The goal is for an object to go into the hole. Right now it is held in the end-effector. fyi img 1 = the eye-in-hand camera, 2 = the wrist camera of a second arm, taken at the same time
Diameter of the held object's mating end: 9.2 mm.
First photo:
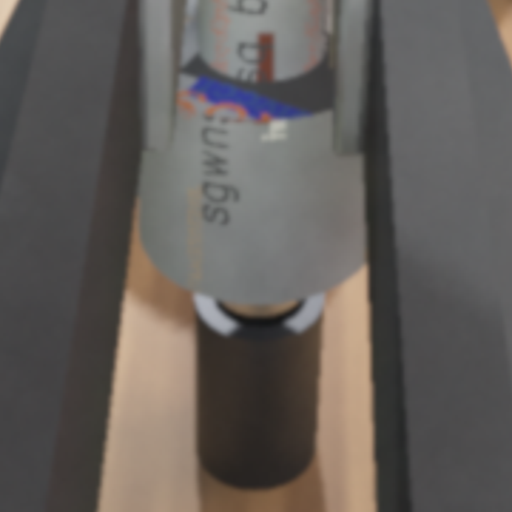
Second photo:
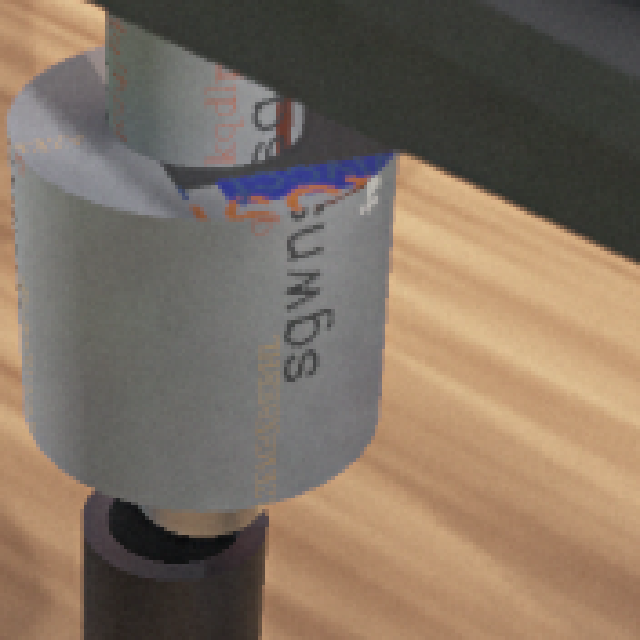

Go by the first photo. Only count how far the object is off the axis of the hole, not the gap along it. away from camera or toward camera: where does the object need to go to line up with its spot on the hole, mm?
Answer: away from camera, 2 mm
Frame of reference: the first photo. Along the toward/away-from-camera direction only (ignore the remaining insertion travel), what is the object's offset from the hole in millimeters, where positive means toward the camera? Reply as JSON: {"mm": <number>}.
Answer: {"mm": 2}
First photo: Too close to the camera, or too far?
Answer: Too close.
